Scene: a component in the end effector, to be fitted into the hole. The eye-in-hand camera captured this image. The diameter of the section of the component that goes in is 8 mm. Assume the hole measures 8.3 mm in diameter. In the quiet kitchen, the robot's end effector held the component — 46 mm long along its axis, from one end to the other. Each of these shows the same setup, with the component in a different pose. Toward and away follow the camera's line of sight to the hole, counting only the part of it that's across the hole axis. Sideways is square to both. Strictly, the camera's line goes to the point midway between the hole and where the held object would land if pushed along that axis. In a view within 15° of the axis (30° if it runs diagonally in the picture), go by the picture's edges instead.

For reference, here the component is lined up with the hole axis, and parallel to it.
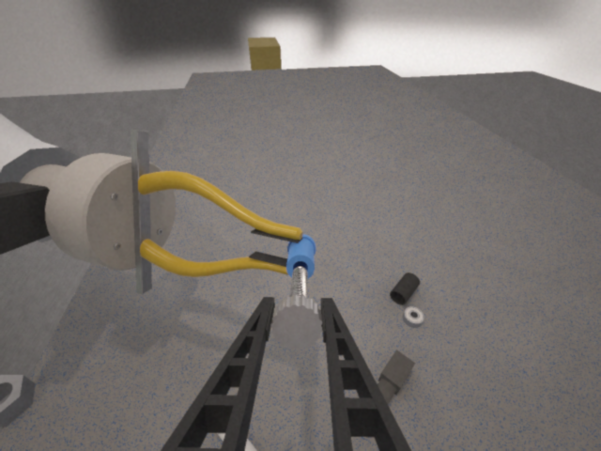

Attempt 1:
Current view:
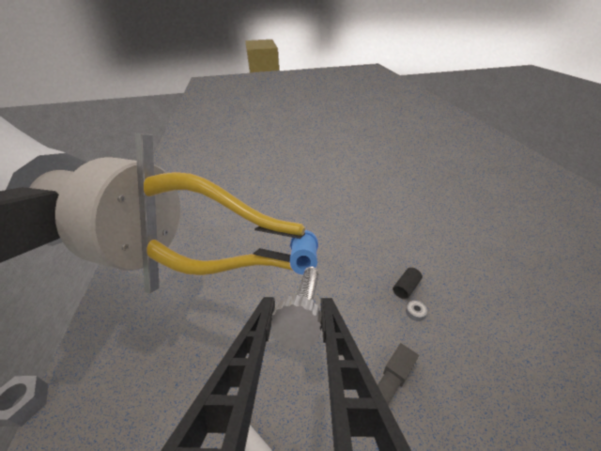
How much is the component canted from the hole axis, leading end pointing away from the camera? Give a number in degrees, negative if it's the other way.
0

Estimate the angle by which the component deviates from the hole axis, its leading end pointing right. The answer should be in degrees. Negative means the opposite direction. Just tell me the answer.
8

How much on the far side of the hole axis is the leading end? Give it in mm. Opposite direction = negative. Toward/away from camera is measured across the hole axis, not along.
1
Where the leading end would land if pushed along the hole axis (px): (311, 263)
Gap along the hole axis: 12 mm

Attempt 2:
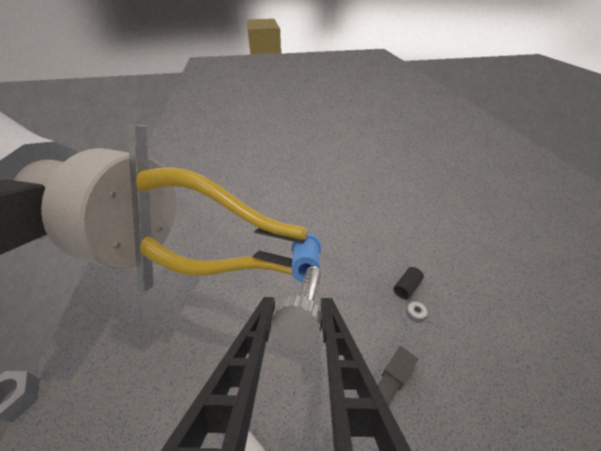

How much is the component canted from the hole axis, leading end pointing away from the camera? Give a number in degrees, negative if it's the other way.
2

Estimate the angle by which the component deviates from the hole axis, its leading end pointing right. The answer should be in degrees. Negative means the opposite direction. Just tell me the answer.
10

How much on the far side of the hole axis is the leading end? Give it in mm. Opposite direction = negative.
0
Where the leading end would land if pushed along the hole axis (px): (313, 270)
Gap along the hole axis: 3 mm

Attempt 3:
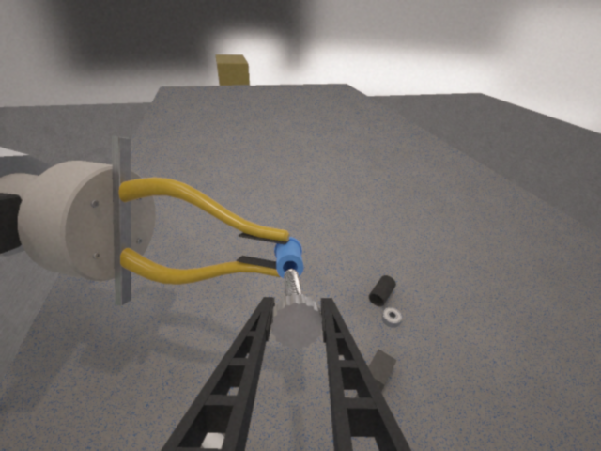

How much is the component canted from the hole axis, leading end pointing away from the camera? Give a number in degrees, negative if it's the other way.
0

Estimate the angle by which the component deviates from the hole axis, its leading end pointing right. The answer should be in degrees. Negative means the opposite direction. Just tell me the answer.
0

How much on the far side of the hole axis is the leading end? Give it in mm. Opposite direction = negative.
0
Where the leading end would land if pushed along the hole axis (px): (290, 267)
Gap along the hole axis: 12 mm

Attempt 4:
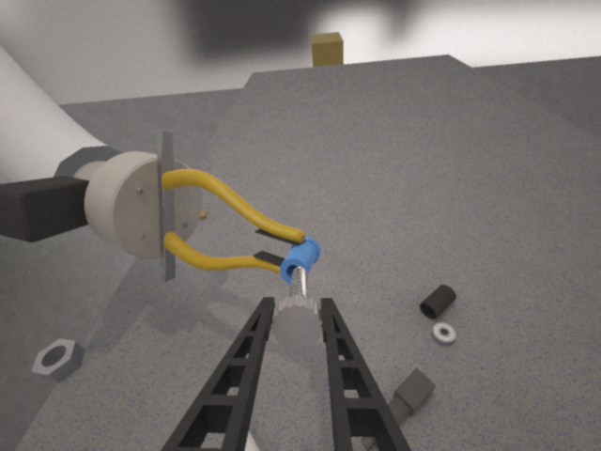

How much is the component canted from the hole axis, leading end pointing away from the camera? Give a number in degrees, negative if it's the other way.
6

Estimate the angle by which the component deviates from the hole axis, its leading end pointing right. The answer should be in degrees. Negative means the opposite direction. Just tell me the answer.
-10

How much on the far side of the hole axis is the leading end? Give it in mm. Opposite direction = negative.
-2
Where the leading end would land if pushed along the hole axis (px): (300, 272)
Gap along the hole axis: 2 mm

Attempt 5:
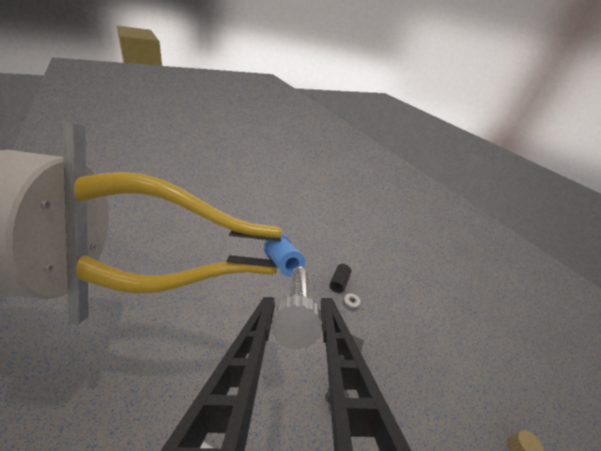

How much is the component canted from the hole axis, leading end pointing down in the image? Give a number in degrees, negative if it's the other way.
-1

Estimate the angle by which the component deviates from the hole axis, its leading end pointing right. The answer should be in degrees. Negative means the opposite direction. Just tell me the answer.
21

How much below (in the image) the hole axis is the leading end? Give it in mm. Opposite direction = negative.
0
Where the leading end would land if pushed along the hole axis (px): (292, 264)
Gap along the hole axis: 13 mm

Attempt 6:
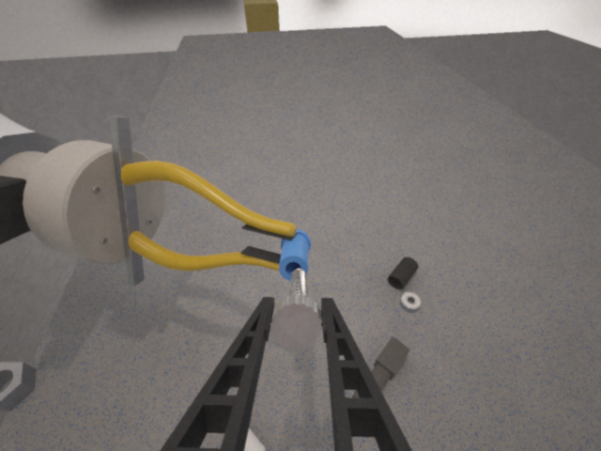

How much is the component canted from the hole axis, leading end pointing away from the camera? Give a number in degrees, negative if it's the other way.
8

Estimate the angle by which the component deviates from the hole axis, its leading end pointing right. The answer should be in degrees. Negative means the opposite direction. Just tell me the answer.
0

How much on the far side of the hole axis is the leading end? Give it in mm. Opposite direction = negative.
3
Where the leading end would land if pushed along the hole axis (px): (299, 275)
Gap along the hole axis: 1 mm

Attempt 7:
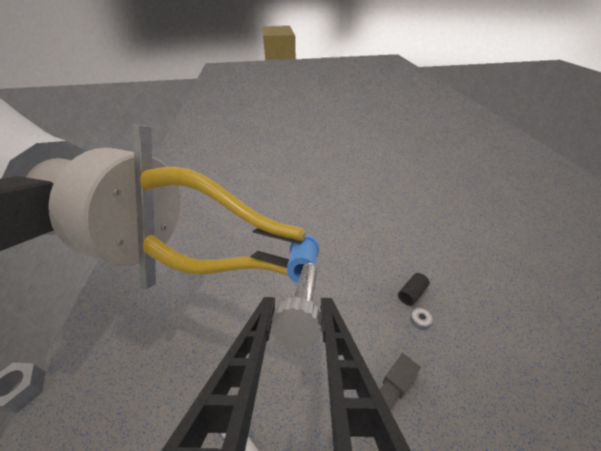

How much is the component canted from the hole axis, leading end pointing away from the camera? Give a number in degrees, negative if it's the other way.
-3

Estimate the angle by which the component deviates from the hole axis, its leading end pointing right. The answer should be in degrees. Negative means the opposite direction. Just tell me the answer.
4

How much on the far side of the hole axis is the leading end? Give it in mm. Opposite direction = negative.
-2
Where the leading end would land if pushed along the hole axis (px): (310, 268)
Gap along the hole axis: 1 mm
